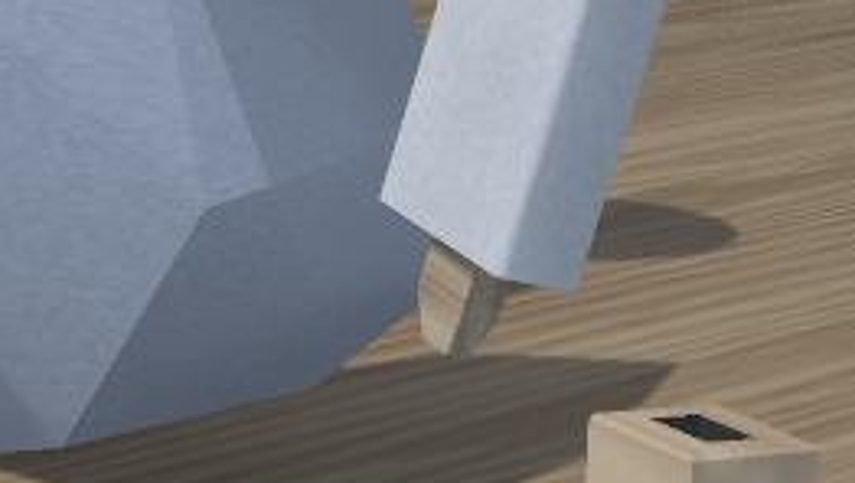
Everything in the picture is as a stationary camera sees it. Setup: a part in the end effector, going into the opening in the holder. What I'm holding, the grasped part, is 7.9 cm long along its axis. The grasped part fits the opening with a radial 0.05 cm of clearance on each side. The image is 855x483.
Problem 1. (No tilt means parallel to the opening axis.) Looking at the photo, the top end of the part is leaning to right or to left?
right
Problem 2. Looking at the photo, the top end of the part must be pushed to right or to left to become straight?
left
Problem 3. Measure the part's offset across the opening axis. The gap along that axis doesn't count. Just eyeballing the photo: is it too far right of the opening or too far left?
It's too far left.
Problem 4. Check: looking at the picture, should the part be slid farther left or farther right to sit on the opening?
Farther right
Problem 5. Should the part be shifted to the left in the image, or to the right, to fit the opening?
It should be shifted to the right.
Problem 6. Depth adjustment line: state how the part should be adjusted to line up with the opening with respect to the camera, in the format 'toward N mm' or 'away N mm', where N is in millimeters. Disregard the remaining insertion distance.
toward 8 mm
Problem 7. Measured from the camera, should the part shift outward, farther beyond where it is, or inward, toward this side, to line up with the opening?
Inward
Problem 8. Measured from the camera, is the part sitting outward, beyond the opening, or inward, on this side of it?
Outward
